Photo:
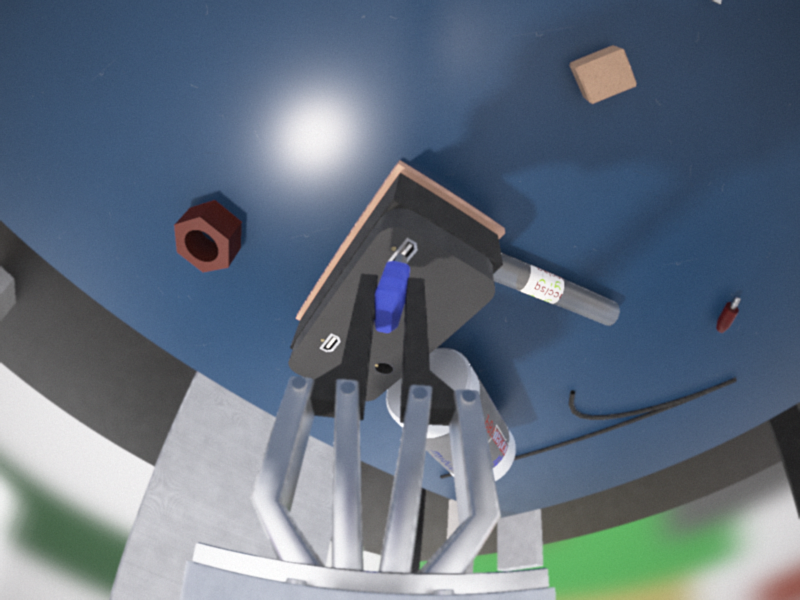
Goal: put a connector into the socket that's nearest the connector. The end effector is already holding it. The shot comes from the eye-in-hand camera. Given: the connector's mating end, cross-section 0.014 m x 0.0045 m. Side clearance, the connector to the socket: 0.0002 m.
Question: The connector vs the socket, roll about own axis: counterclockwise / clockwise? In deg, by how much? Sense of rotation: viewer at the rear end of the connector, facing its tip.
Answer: 28 deg counterclockwise
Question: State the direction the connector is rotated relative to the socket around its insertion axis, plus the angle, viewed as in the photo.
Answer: counterclockwise, 28°
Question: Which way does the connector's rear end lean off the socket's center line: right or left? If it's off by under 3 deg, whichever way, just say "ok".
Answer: left
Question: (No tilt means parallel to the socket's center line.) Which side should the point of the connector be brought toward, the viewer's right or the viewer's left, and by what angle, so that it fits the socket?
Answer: The viewer's left, 6°
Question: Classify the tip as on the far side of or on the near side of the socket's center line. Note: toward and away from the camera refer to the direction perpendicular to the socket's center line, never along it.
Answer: far side
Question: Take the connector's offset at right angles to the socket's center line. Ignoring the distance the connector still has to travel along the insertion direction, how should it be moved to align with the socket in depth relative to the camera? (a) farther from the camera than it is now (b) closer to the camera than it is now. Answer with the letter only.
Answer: b
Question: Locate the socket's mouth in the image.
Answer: [403, 254]
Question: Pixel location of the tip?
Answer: [401, 266]
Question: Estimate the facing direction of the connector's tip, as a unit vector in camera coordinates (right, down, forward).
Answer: [0.20, -0.68, 0.71]
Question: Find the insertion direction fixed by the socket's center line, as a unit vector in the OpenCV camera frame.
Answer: [0.10, -0.68, 0.72]
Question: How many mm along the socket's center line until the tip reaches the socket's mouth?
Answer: 7 mm
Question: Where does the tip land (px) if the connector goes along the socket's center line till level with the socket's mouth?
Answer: [402, 257]
